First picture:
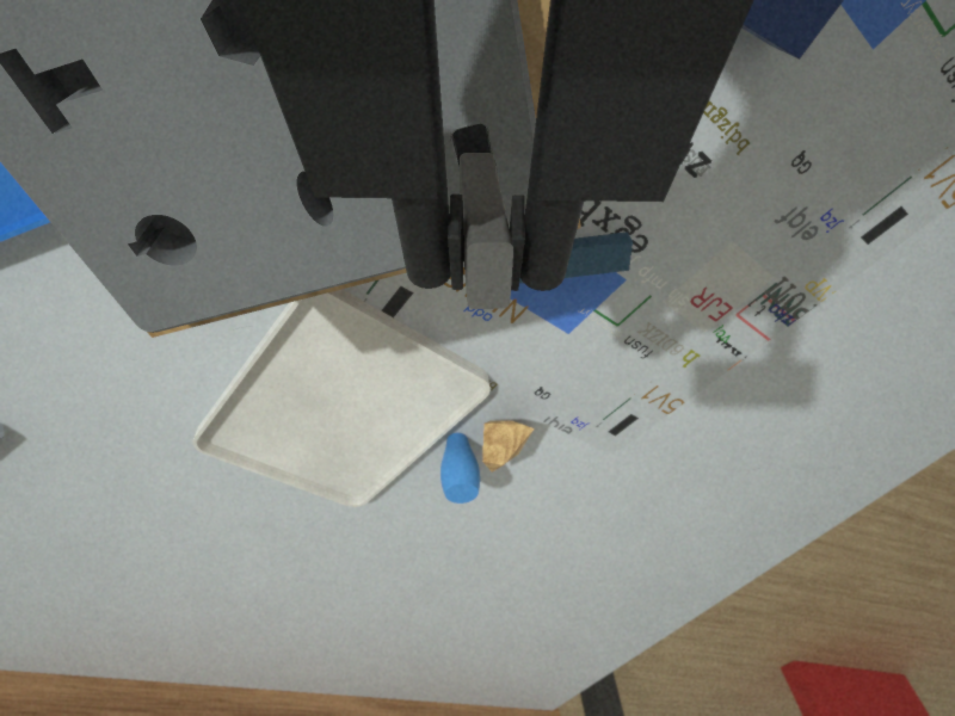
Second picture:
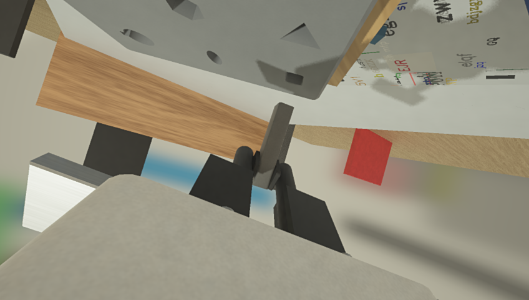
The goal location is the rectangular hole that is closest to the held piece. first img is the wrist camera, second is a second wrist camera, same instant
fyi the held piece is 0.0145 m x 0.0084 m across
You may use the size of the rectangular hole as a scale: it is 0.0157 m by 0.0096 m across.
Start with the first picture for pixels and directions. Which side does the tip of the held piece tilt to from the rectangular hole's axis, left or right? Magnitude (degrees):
right, 1.7°
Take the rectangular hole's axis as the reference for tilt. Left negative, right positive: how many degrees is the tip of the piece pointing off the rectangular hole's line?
1.7°
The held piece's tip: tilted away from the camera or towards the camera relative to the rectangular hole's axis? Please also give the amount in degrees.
away, 1.5°
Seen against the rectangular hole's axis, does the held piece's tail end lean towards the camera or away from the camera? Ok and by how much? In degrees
towards, 1.5°
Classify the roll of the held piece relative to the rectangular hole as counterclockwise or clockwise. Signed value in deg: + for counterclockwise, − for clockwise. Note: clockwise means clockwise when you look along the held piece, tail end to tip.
-14.0
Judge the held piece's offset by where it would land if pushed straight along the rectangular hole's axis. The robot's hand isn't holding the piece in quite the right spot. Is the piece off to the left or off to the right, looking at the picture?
It's off to the left.
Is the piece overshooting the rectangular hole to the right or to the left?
left
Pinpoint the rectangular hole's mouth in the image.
(474, 155)
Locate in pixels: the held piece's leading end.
(476, 181)
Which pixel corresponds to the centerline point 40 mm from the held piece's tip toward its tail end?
(487, 264)
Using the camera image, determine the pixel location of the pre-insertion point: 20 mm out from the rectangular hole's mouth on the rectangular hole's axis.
(481, 187)
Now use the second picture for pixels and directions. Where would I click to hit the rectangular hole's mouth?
(293, 79)
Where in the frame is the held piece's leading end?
(283, 107)
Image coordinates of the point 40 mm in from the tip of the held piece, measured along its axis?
(260, 177)
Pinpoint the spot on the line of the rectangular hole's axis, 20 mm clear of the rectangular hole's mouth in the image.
(283, 114)
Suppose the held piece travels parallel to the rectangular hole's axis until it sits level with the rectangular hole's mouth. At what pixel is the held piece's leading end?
(292, 78)
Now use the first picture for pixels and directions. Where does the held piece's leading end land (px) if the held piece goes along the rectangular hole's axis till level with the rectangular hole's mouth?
(471, 156)
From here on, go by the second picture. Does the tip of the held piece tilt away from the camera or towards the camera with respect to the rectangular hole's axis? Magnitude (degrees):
away, 1.4°
